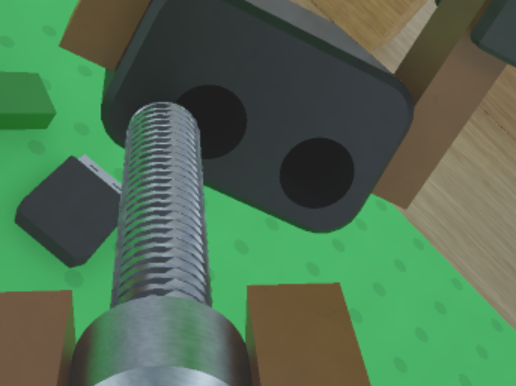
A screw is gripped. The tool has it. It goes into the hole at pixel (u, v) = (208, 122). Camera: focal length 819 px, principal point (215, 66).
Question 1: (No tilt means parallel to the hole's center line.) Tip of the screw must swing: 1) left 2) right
1

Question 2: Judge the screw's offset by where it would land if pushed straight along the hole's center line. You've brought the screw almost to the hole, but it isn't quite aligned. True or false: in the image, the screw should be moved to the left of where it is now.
False

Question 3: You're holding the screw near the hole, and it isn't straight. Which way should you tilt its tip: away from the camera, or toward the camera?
away
